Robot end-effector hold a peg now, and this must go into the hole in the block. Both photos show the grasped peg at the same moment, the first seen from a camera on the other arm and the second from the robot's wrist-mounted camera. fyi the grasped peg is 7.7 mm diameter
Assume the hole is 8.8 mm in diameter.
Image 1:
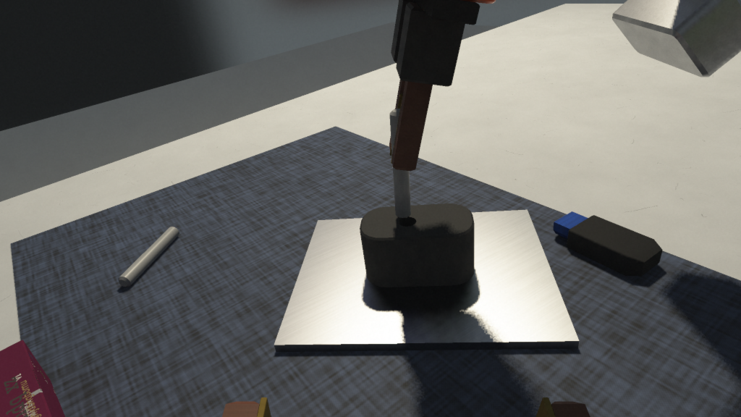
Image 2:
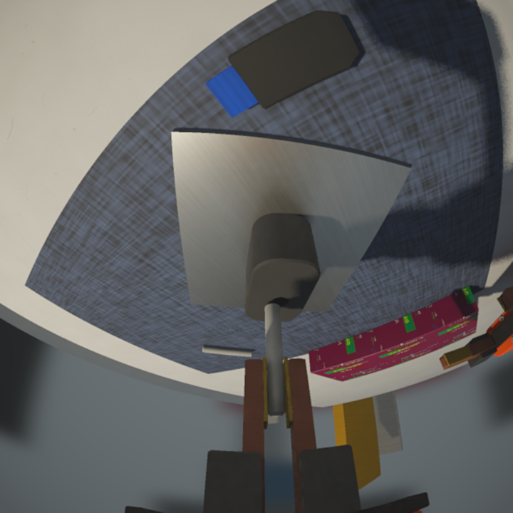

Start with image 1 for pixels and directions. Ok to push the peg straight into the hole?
No. Tilt the peg's rear end 2° left, pivoting on its leading end. Move the peg 2 mm right and 4 mm toward the camera. Then slide it straight in.
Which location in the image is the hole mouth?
(407, 221)
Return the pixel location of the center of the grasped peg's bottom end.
(403, 216)
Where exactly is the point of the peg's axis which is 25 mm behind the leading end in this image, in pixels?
(401, 170)
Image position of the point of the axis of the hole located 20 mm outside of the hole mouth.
(404, 186)
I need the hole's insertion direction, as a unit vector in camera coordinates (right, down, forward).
[0.11, 0.86, 0.50]
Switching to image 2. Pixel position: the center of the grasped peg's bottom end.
(272, 305)
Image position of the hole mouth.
(280, 301)
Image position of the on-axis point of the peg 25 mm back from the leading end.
(274, 351)
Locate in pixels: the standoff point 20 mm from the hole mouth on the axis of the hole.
(282, 338)
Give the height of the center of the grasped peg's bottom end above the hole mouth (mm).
1
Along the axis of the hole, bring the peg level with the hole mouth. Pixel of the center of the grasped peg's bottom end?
(272, 303)
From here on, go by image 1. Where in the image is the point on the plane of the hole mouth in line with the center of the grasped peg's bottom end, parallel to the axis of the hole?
(403, 218)
